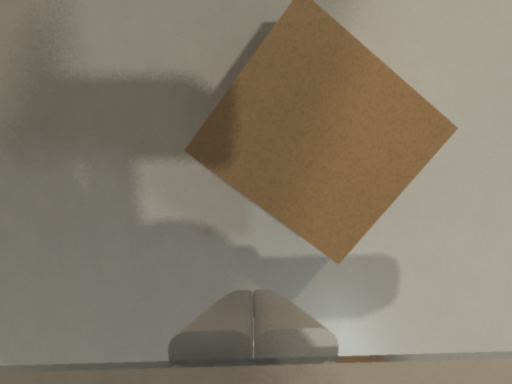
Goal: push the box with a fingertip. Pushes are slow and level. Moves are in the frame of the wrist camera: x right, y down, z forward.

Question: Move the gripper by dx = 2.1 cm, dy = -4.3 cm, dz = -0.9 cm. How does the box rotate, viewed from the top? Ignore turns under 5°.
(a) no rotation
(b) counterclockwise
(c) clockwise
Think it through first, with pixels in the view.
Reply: The push goes from (252, 297) to (312, 180).
In the view, it goes mostly up.
The center of mass is at (311, 135).
The push's line passes right of the center of mass.
Pushing up, right of the center of mass, turns it counterclockwise.
Answer: b

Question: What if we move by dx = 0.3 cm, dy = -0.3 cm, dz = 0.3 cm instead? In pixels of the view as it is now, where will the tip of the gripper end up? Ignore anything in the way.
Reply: (259, 287)

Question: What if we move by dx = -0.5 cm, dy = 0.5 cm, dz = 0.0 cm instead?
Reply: (238, 309)

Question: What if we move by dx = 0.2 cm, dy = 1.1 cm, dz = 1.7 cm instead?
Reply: (256, 311)

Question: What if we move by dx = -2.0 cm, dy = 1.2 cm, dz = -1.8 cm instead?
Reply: (190, 351)
